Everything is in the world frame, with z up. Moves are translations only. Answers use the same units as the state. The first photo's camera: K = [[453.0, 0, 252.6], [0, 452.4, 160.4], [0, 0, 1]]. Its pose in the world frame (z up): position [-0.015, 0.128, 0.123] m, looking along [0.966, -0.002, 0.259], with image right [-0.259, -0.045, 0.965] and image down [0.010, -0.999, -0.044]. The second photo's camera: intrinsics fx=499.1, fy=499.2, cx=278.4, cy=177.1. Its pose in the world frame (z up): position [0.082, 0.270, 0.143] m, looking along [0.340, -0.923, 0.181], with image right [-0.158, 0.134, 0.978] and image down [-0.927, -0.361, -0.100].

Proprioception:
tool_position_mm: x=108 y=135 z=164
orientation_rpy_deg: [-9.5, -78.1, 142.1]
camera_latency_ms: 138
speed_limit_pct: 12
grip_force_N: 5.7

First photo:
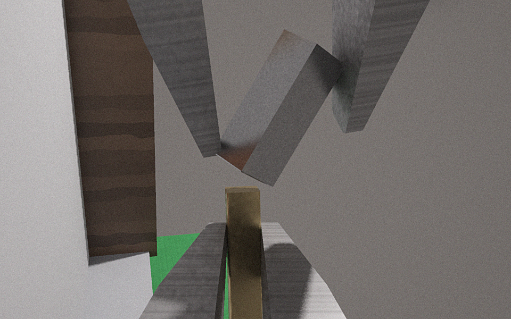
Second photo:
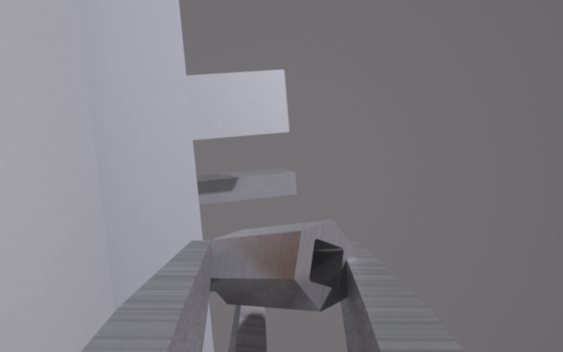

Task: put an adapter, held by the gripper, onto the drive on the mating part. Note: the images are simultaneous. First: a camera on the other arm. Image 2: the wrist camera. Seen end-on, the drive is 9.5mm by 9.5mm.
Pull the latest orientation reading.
[-9.5, -78.1, 142.1]
